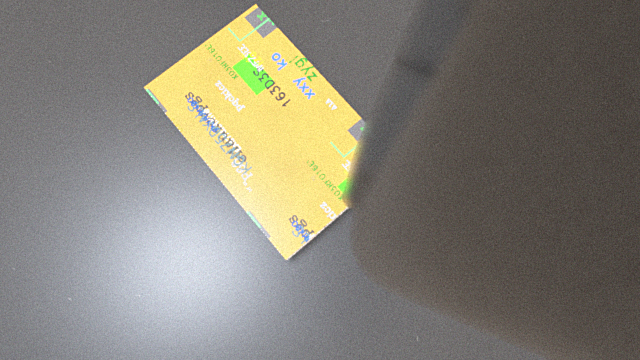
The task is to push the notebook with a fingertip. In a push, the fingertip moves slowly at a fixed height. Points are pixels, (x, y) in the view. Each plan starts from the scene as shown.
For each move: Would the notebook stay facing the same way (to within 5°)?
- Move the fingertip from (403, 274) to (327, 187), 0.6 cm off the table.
Yes.
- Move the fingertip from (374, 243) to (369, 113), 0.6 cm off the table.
No.
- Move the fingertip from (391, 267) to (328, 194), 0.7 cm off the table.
Yes.
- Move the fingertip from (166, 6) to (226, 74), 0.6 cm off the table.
Yes.
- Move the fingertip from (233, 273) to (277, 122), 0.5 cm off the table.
No.
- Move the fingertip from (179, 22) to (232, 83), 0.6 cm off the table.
Yes.
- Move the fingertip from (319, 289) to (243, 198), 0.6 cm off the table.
No.
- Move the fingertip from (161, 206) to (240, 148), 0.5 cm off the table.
Yes.
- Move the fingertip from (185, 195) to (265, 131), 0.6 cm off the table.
Yes.
